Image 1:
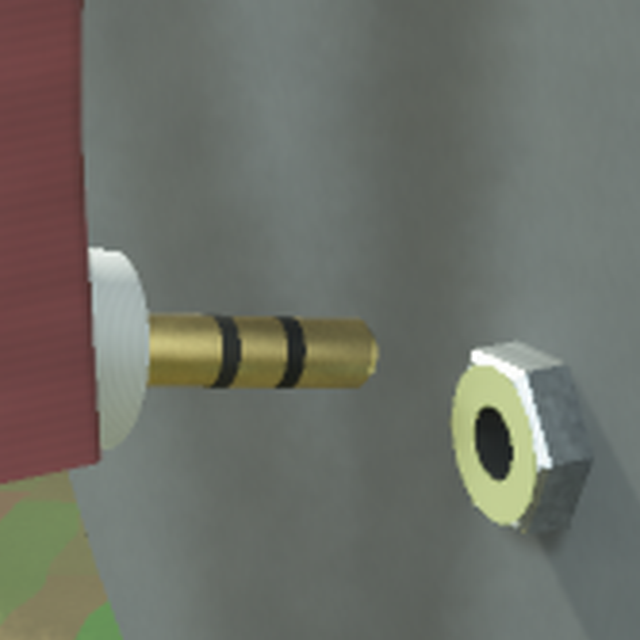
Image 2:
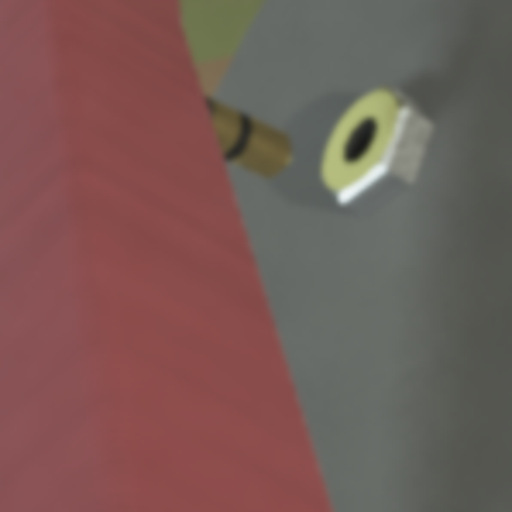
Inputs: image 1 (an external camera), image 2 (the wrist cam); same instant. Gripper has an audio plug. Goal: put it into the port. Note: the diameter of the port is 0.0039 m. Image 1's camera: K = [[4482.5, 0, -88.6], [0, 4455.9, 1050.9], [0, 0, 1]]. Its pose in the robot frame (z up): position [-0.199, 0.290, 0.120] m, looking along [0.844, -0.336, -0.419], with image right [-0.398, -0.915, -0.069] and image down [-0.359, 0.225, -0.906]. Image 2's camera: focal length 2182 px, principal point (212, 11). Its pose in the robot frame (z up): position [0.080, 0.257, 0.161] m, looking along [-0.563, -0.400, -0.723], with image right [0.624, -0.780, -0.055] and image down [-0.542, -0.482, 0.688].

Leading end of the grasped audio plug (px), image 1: (365, 353)
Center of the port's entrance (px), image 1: (494, 443)
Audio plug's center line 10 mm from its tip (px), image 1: (182, 351)
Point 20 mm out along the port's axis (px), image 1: (139, 516)
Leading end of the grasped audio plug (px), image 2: (279, 157)
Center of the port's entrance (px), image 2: (360, 140)
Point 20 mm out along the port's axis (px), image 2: (145, 9)
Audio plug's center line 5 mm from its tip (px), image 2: (226, 133)
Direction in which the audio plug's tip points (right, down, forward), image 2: [0.75, 0.37, 0.54]
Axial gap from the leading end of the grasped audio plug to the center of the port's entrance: 7.3 mm
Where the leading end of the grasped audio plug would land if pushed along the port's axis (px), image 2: (357, 203)
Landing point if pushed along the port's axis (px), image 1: (494, 328)

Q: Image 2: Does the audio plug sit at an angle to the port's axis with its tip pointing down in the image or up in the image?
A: Up

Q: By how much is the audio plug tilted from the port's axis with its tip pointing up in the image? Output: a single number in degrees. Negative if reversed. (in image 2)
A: 4.9

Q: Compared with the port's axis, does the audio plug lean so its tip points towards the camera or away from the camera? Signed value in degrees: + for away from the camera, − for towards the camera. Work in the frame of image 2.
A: 9.4

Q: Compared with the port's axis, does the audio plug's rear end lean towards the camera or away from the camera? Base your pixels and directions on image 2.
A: Towards

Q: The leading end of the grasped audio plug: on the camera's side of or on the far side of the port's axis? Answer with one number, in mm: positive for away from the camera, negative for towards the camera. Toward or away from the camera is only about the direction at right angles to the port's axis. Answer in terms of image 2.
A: -4.5

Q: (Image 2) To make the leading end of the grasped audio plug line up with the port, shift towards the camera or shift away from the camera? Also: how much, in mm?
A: Away, 4.5 mm

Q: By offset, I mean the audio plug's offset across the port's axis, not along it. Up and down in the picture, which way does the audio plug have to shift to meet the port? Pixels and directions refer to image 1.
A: Down

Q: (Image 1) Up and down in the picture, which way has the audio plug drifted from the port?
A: Up
